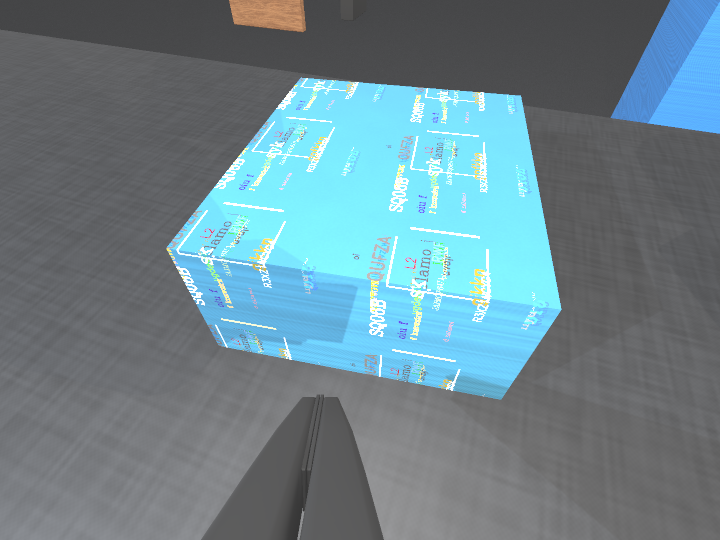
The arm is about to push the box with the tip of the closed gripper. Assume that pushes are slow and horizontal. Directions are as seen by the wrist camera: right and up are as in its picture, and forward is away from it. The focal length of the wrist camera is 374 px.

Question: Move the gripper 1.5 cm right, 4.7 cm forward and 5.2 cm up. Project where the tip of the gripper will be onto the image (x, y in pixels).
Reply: (371, 228)

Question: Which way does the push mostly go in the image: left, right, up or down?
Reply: up

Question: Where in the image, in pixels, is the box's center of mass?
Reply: (383, 209)

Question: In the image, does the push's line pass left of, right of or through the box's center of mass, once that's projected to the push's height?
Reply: Through it

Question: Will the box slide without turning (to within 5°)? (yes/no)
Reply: yes

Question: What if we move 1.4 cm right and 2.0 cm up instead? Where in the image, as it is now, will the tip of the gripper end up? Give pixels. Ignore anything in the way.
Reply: (376, 333)

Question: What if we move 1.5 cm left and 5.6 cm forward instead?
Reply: (298, 358)

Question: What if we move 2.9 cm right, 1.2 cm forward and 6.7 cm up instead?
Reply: (423, 166)

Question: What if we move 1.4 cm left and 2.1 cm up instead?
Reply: (266, 330)

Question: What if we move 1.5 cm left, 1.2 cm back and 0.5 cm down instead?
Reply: (249, 453)

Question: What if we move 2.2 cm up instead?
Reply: (320, 326)

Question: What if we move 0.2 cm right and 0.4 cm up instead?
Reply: (327, 395)
